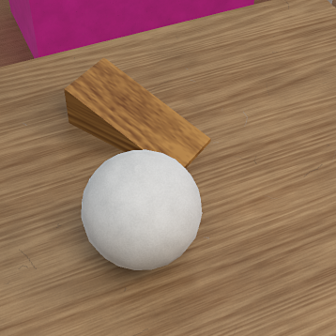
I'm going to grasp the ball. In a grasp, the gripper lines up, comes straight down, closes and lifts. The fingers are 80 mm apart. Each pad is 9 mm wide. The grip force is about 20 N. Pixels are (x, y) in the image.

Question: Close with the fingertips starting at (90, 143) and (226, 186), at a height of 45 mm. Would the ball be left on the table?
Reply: Yes.
